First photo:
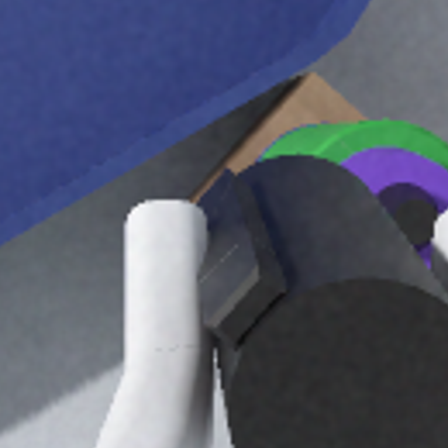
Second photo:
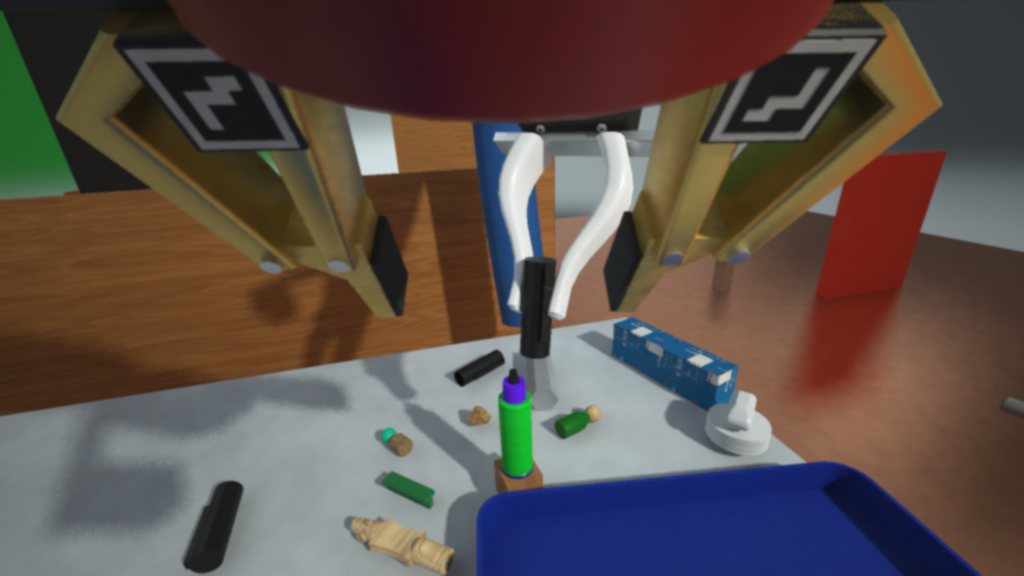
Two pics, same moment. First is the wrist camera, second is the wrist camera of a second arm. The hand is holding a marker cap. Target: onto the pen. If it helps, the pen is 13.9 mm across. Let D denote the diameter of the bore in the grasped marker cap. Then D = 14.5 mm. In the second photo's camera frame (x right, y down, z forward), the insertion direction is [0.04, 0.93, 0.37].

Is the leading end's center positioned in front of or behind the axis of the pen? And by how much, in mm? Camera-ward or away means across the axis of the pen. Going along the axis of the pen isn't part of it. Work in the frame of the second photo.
3.8 mm in front

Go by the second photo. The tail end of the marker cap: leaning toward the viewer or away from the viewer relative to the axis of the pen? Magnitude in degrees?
7° away

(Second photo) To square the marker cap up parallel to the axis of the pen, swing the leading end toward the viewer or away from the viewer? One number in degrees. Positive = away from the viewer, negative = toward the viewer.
7

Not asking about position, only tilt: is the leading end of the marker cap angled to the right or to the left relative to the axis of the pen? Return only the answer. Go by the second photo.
Left

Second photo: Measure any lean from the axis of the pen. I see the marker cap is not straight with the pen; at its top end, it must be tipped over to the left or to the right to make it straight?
It must be tipped to the left.

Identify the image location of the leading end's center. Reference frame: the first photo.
[294, 248]

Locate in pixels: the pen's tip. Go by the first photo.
[416, 221]

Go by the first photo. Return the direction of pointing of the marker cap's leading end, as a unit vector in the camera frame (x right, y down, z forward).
[0.00, -0.12, 0.99]

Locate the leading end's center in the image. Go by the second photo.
[534, 352]

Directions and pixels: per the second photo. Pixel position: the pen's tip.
[513, 370]

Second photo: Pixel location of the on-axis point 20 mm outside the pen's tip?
[511, 338]

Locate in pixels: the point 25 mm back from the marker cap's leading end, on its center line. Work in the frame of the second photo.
[537, 308]

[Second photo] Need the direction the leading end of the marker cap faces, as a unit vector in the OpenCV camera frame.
[-0.04, 0.96, 0.26]

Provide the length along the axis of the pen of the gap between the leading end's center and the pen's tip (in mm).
13.0

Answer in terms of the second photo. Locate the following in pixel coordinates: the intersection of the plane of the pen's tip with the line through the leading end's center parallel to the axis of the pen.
[535, 373]

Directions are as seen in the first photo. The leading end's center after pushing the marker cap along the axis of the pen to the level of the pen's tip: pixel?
[279, 241]
